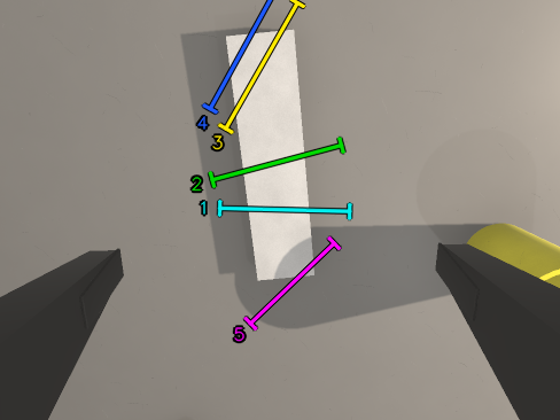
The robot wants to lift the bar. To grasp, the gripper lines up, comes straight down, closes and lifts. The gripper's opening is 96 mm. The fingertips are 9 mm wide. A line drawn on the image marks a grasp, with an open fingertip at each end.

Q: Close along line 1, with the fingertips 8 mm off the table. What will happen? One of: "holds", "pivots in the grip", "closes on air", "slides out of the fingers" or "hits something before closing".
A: holds
